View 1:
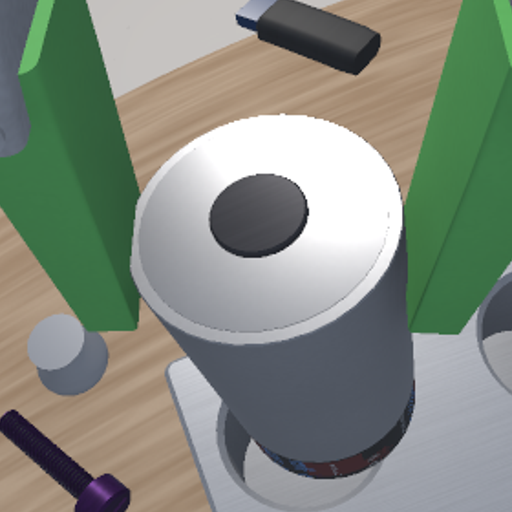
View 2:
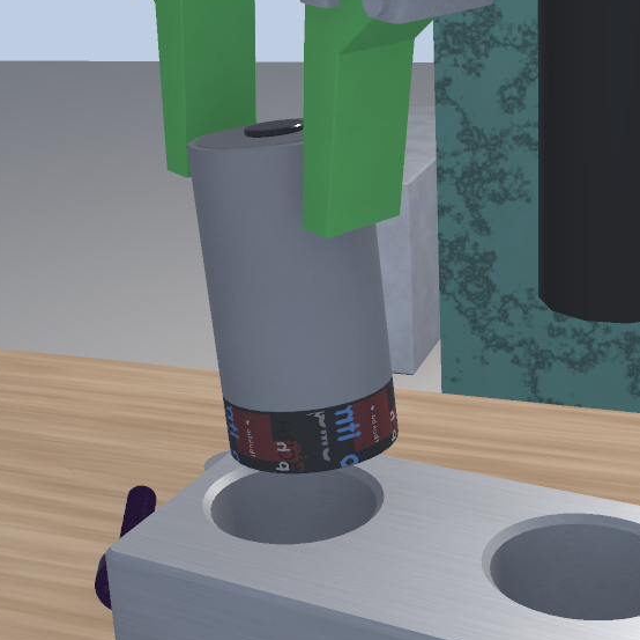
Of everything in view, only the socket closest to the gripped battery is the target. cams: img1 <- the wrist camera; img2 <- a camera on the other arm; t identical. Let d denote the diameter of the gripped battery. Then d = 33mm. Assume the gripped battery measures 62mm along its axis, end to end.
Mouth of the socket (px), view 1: (302, 426)
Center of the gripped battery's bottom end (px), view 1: (328, 395)
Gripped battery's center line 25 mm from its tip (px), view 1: (308, 342)
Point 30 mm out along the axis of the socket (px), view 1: (292, 373)
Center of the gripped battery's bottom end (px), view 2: (314, 441)
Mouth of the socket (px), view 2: (292, 498)
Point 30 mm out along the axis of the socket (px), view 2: (283, 360)
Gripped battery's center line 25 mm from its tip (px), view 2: (298, 318)
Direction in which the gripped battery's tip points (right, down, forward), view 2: [0.13, 0.96, 0.26]
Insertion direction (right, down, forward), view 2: [0.07, 0.94, 0.34]
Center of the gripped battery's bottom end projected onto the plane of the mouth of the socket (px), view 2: (317, 504)
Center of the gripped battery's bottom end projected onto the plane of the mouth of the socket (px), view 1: (329, 418)

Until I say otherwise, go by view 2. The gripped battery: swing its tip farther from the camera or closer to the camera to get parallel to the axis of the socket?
Farther

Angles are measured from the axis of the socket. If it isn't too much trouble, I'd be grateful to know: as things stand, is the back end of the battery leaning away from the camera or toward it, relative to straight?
Away

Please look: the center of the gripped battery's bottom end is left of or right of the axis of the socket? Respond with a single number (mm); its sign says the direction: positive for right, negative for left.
+4.9

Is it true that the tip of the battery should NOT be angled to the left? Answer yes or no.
no

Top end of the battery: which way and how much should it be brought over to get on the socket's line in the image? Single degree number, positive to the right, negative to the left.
4°

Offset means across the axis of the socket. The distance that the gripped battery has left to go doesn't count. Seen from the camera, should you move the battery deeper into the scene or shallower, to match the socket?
Deeper

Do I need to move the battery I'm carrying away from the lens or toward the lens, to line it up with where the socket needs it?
I need to move it away from the lens.
